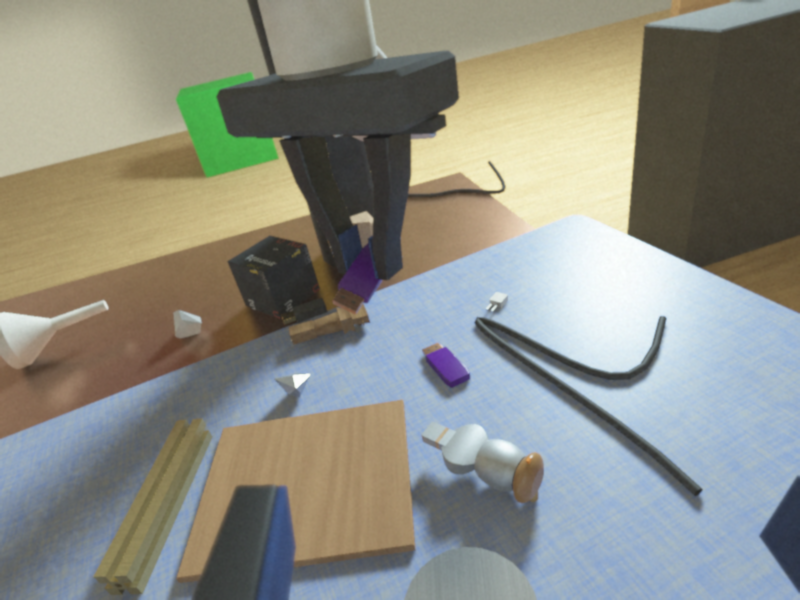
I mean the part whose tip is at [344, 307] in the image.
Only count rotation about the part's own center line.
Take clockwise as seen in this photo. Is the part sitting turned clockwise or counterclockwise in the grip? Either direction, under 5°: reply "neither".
Clockwise
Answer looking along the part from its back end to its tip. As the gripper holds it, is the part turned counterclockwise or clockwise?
Counterclockwise
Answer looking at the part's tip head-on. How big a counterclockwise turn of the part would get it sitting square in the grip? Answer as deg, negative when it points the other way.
+27
